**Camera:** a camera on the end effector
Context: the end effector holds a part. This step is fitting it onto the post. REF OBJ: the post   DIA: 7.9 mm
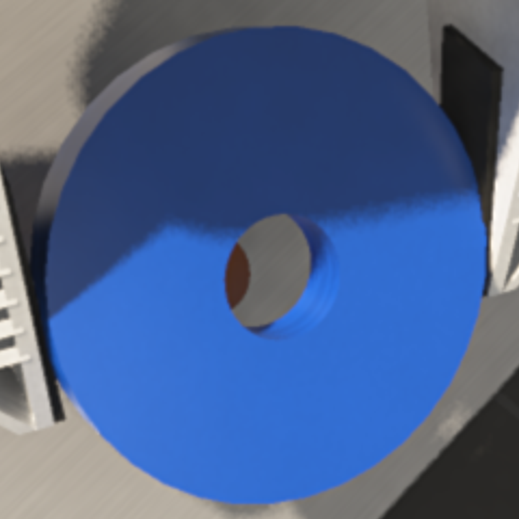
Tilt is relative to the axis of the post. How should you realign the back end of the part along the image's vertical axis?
Tilt it up

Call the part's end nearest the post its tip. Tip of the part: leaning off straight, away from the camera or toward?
Away

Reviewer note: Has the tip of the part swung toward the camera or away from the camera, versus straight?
The tip has swung 3.1° away from the camera.

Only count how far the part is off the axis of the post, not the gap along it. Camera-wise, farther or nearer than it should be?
Farther

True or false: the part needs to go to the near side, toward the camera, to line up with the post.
True

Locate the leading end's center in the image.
(256, 267)

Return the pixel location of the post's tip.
(213, 273)

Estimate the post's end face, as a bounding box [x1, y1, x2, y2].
[175, 232, 250, 314]

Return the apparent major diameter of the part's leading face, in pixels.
460

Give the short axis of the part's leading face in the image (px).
417

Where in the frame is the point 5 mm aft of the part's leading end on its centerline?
(277, 275)

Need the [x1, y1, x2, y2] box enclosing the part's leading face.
[29, 27, 451, 482]

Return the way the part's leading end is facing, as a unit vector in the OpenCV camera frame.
[-0.42, -0.28, 0.86]

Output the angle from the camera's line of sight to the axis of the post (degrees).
24.0

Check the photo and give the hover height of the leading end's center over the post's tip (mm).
4

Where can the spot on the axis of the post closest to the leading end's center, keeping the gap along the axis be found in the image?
(229, 273)

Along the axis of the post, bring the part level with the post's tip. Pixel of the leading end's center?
(239, 267)

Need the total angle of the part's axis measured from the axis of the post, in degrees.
9.6
